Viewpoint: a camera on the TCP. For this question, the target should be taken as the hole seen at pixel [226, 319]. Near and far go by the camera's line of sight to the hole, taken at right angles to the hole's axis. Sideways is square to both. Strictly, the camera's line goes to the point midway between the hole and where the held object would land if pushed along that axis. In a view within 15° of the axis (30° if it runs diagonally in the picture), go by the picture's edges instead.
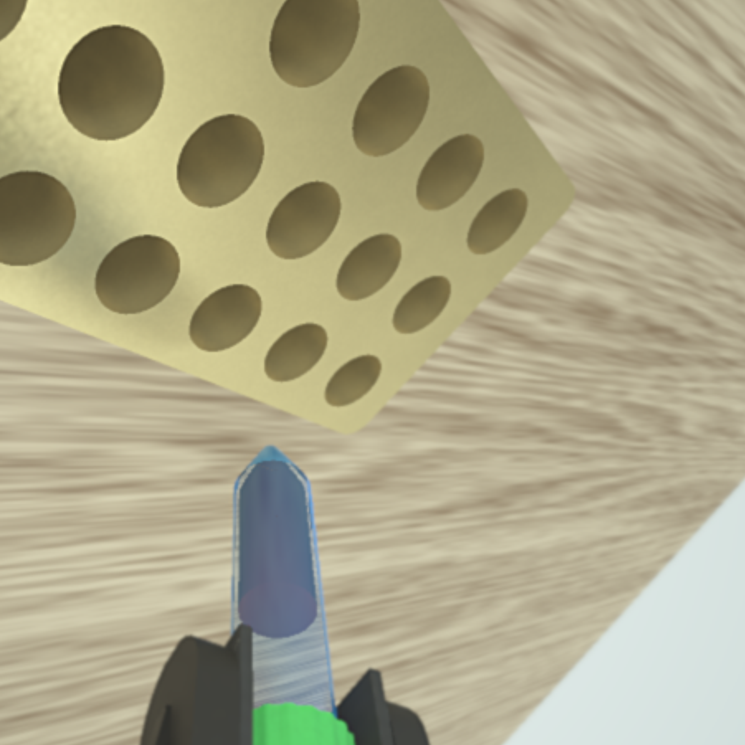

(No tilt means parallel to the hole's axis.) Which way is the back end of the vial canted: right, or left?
It's canted left.
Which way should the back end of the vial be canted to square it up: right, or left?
It should be canted right.
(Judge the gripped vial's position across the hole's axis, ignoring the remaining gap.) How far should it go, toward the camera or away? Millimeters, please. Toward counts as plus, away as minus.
+7.3 mm
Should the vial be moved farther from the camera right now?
No
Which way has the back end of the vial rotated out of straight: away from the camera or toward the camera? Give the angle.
Toward the camera, 27°
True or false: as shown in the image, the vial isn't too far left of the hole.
False
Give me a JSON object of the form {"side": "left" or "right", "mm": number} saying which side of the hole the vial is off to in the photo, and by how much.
{"side": "left", "mm": 7.2}
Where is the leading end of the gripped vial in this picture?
[270, 452]
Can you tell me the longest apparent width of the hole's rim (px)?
82 px
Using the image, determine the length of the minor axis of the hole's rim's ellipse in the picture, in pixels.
56 px
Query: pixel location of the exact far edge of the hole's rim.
[241, 341]
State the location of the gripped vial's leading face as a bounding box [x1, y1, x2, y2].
[261, 444, 279, 459]
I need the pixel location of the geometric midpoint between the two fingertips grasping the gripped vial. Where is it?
[279, 687]
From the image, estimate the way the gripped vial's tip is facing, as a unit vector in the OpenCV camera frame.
[0.02, -0.57, 0.82]
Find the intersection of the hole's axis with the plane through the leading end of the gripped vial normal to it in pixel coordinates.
[291, 403]
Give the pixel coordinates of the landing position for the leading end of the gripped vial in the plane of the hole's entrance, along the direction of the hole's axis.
[209, 367]
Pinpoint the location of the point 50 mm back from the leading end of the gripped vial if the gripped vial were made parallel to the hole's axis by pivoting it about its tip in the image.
[466, 727]
